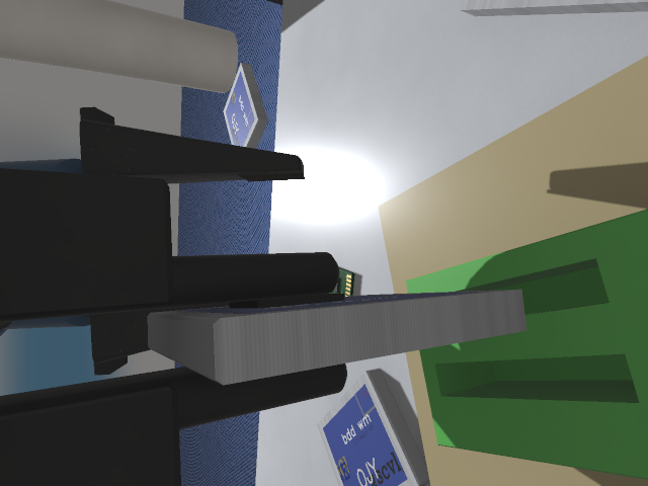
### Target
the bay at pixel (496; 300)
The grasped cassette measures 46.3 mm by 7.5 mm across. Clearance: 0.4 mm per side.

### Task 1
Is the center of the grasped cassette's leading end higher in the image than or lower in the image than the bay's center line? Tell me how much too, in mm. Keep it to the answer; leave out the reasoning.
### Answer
lower, 0.1 mm
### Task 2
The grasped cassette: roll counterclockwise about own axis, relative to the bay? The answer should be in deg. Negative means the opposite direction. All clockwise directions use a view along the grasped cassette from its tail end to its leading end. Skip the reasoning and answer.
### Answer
-8
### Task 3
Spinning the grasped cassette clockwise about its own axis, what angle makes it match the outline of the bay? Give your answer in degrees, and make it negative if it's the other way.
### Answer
-8
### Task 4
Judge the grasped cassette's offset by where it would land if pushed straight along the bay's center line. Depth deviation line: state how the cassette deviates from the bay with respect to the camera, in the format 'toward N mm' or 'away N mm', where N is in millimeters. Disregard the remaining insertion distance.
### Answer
away 7.4 mm
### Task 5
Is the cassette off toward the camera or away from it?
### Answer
away
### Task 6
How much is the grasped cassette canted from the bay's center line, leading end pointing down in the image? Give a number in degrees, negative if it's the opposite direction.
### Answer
+1
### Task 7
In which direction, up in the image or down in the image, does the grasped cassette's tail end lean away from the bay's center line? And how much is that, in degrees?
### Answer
up, 1°
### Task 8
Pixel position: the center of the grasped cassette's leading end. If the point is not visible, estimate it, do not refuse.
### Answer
[433, 308]
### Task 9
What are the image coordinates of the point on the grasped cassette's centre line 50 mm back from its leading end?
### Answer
[218, 333]
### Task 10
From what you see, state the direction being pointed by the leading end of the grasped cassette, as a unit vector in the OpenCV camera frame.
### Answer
[0.85, 0.00, 0.52]
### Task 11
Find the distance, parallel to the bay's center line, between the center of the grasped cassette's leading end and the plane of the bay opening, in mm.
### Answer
12.5 mm
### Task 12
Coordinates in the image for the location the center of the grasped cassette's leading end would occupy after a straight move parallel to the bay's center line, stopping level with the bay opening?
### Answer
[470, 304]
